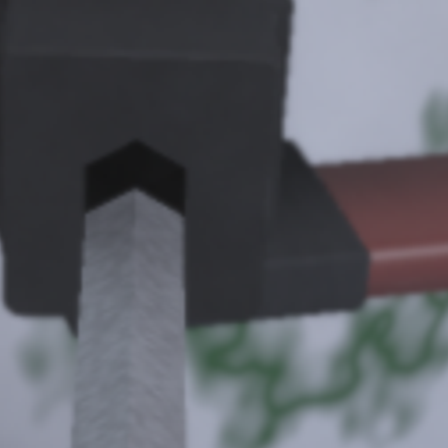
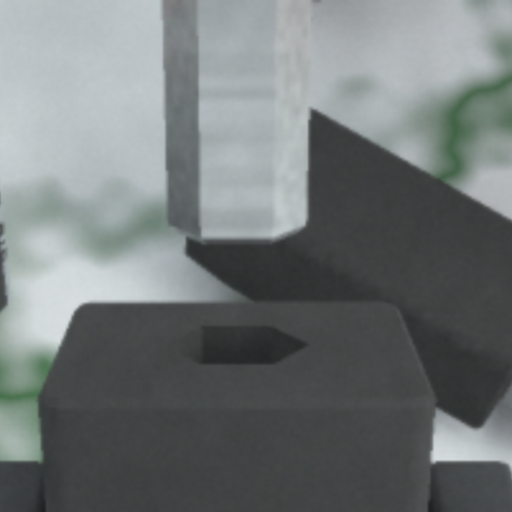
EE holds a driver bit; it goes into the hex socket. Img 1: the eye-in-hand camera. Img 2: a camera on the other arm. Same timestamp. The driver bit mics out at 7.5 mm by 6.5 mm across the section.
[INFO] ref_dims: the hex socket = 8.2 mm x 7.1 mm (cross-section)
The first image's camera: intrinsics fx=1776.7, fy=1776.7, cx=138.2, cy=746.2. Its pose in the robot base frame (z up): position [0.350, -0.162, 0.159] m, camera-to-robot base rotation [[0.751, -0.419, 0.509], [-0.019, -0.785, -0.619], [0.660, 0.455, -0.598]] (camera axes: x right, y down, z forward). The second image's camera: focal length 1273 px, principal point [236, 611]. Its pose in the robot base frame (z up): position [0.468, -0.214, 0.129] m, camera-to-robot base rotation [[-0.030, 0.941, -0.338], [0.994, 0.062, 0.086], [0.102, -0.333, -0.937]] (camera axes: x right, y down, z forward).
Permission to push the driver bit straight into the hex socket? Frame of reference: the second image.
Yes. It's lined up and straight, so slide it straight in.
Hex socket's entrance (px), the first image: [135, 195]
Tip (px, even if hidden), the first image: [133, 237]
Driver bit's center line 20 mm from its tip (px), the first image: [129, 400]
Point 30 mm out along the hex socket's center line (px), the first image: [128, 436]
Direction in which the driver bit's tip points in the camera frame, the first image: [0.01, -0.69, 0.72]
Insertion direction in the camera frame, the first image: [0.01, -0.69, 0.72]
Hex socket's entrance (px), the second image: [236, 344]
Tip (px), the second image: [236, 232]
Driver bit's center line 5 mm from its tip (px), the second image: [236, 135]
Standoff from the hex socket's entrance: 6.2 mm
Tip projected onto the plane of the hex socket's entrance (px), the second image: [236, 344]
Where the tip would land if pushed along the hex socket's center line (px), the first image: [135, 195]
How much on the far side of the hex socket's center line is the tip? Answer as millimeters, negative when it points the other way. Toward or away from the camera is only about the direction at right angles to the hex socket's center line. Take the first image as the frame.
0.0
